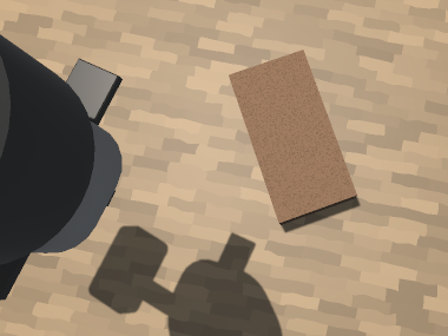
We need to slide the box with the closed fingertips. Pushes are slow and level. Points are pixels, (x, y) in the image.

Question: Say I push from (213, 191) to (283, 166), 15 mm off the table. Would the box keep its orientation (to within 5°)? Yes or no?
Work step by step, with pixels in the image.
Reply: In the image, it goes mostly right.
The center of mass is at (292, 137).
The push's line passes below the center of mass.
Pushing right, below the center of mass, turns it counterclockwise.
Answer: No
